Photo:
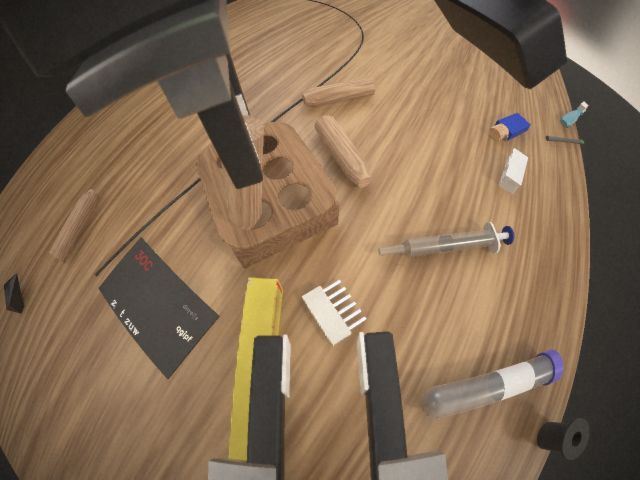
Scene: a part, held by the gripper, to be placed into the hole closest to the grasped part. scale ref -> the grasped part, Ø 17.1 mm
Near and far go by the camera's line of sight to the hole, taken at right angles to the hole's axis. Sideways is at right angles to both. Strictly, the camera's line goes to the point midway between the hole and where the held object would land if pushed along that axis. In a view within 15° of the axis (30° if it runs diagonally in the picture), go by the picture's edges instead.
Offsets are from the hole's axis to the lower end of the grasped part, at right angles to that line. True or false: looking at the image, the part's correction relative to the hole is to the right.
True

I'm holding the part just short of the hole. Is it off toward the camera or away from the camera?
It's off toward the camera.

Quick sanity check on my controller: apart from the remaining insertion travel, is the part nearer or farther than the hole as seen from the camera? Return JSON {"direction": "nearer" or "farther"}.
{"direction": "nearer"}

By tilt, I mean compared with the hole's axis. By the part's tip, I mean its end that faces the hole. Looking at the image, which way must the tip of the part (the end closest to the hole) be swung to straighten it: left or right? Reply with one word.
right

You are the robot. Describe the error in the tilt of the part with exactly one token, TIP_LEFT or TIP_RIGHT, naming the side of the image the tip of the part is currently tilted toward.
TIP_LEFT

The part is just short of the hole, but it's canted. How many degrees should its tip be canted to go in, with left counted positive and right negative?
-11.1°
